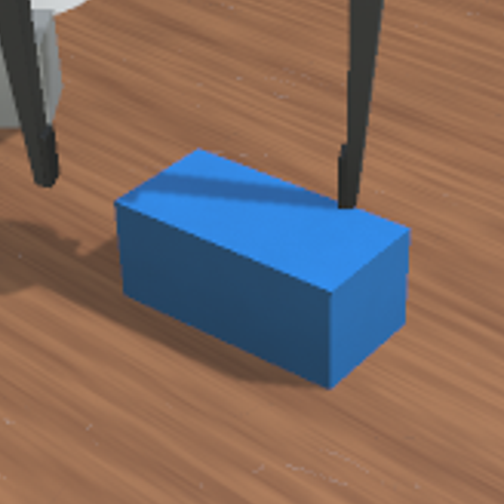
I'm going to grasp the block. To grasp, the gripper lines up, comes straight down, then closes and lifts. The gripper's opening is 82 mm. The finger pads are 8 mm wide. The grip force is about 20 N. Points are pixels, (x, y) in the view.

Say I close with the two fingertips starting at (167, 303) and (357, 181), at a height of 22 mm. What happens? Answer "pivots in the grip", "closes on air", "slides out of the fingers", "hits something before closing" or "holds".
holds
